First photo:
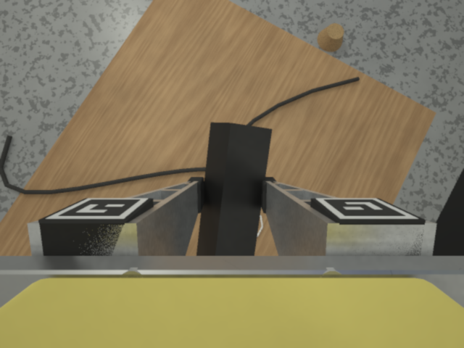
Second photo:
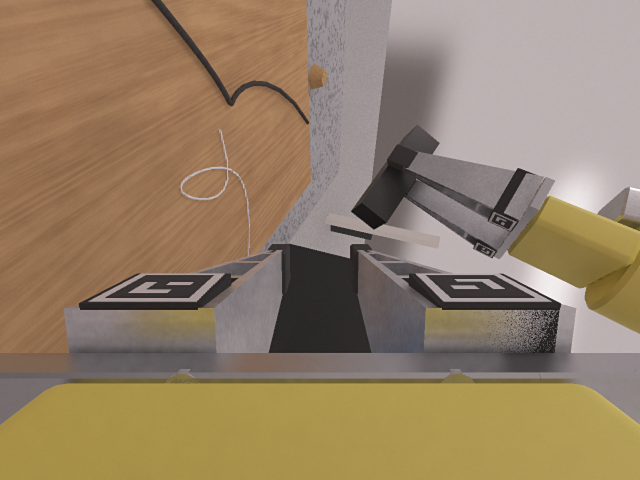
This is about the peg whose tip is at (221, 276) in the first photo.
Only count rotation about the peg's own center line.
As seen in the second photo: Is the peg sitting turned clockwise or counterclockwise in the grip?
clockwise
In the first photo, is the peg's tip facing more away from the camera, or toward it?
away
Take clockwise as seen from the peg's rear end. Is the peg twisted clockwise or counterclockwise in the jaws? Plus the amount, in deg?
counterclockwise, 28°
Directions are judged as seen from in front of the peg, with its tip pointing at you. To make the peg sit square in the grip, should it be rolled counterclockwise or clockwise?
counterclockwise
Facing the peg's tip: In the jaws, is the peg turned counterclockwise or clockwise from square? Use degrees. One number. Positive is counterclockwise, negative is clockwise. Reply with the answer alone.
-28
